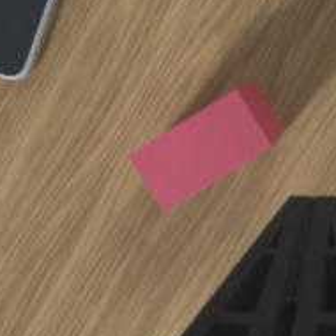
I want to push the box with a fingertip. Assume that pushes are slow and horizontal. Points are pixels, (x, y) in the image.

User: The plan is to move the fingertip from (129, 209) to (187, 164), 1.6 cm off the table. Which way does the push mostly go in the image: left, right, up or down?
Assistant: right

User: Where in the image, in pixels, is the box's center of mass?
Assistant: (213, 142)

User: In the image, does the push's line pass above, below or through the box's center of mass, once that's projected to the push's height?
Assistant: Through it

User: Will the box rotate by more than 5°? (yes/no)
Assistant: no
